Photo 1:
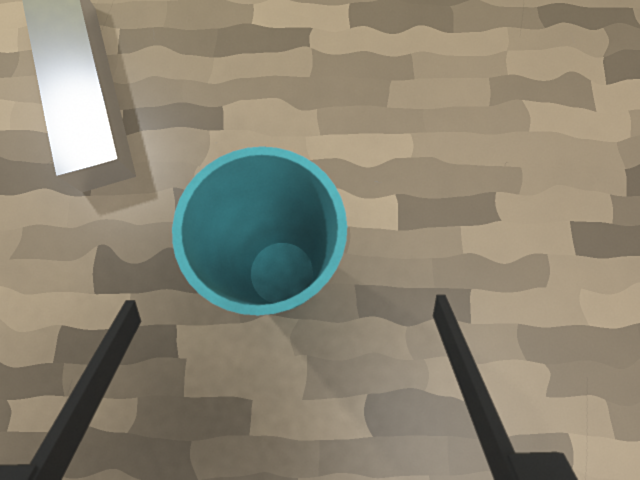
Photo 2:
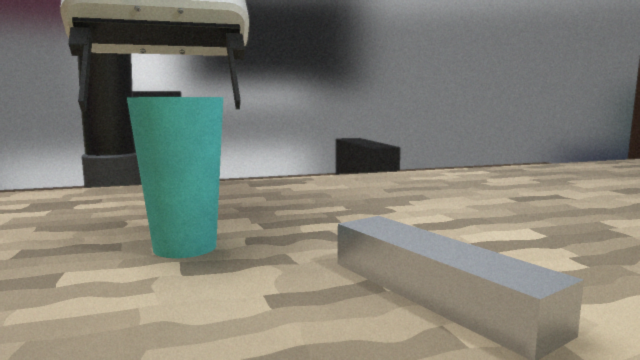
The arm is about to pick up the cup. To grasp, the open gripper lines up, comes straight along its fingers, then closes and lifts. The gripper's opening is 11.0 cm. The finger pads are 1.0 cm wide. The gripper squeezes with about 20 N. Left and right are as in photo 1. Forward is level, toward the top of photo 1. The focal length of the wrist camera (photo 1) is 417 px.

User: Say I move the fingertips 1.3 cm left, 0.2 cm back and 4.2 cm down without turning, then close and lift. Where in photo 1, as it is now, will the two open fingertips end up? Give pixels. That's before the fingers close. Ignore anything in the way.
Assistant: [146, 321] and [381, 317]

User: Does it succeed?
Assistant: No.
